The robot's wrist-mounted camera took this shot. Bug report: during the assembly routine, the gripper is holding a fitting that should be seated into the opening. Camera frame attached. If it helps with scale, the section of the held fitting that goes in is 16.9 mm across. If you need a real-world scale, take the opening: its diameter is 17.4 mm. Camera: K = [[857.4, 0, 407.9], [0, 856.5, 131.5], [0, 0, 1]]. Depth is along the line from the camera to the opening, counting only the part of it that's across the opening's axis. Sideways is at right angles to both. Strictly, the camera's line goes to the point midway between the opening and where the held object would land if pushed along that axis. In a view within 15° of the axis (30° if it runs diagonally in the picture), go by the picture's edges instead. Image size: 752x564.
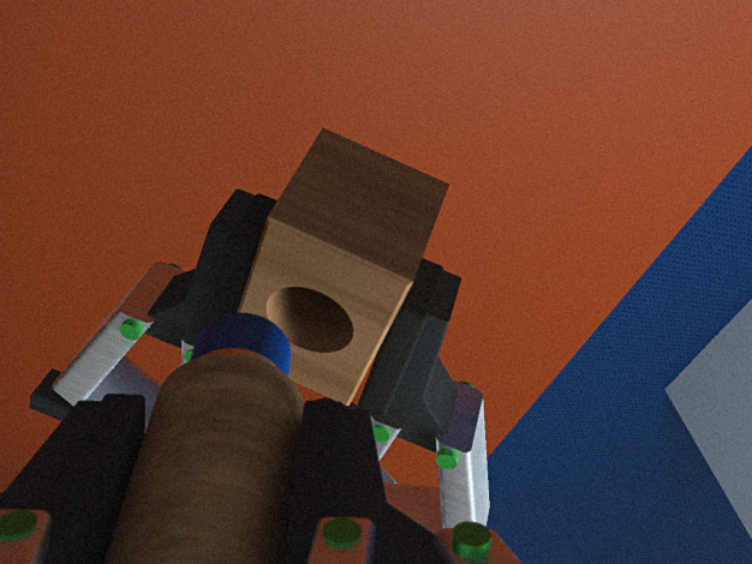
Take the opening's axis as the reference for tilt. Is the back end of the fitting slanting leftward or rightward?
It slants rightward.
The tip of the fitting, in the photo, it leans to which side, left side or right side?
left
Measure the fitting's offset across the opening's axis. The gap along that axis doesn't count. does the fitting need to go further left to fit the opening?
no
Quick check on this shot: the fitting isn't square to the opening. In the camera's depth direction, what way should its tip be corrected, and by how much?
Toward the camera, 16°
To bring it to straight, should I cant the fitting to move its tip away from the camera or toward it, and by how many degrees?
Tip toward the camera, 16°
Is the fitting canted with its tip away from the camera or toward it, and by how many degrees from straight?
Tip away from the camera, 16°
